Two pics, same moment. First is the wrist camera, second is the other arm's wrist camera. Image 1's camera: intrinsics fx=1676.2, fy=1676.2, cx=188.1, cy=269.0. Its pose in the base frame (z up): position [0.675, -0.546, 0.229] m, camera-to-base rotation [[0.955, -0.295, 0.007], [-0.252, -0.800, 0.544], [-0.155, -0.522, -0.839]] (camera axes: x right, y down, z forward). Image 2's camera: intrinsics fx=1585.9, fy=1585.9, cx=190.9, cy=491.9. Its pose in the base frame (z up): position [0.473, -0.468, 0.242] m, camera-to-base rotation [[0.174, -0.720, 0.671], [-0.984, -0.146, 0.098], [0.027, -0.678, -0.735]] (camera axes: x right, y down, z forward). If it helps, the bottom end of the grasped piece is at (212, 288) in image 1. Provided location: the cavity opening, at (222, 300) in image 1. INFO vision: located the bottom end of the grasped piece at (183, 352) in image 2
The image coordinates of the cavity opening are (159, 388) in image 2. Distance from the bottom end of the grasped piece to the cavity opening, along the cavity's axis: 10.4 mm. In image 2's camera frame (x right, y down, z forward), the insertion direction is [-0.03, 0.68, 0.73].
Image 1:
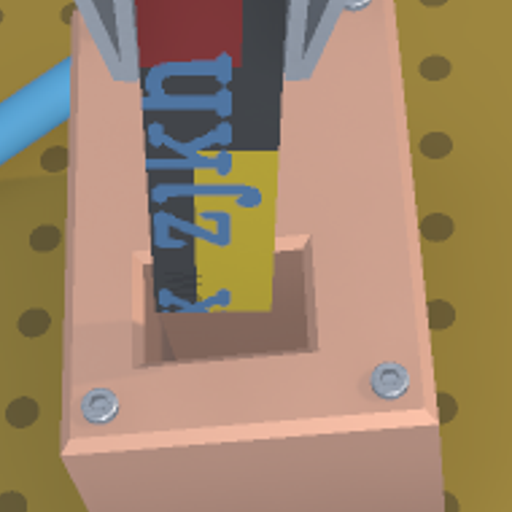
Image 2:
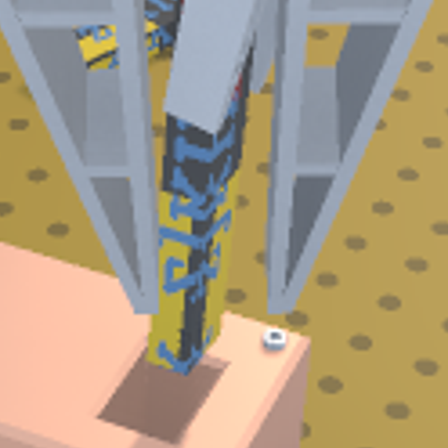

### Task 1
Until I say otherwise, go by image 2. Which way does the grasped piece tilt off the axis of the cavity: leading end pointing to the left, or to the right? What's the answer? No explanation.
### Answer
left
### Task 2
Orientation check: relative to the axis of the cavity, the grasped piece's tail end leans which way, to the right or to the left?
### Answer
right
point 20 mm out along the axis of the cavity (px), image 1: (199, 216)
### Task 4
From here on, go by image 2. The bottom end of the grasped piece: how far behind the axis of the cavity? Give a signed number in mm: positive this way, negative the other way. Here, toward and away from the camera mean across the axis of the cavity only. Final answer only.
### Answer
-1.7
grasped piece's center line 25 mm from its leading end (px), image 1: (212, 172)
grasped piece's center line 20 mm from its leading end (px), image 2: (193, 255)
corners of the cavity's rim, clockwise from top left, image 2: (146, 340), (221, 364), (173, 438), (96, 412)
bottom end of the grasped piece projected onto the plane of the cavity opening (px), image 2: (182, 395)
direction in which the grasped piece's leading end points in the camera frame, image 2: [-0.09, 0.76, 0.64]
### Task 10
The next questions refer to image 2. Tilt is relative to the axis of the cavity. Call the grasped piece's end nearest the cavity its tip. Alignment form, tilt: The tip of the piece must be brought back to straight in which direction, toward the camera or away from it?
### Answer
The tip must be brought back 7° away from the camera.
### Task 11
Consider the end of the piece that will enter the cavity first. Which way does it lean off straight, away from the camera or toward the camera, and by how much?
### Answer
Toward the camera, 7°
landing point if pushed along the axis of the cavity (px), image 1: (224, 329)
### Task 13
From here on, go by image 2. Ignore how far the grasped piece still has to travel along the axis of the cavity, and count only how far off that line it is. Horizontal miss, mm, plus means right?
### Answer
4.2 mm
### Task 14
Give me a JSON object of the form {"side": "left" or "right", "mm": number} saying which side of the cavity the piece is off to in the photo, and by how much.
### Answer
{"side": "right", "mm": 4.2}
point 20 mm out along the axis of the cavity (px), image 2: (161, 304)
